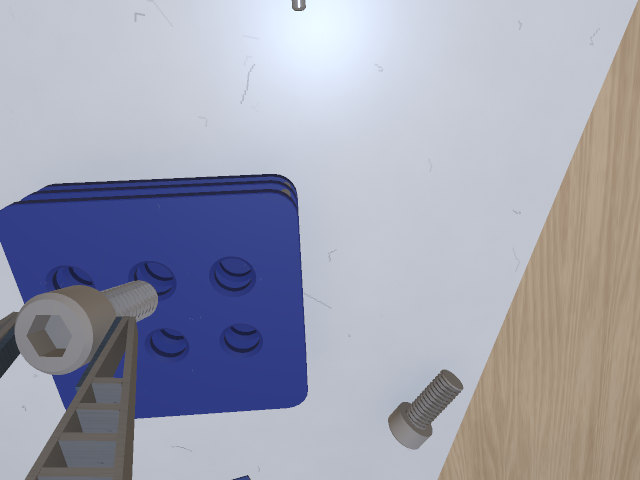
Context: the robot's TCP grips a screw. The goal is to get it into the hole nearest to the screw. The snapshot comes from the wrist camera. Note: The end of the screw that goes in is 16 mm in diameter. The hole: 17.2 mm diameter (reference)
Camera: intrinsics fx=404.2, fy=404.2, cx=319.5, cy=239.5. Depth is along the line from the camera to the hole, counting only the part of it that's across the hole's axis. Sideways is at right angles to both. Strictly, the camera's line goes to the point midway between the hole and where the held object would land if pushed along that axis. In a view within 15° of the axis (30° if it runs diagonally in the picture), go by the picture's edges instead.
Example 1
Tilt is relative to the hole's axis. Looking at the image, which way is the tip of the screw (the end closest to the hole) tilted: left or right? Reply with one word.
right
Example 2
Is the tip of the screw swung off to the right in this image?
Yes.
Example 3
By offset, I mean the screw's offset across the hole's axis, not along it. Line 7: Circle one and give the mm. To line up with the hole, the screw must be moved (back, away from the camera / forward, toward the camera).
Back, away from the camera, 0.8 mm
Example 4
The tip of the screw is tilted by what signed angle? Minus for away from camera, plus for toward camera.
-11°
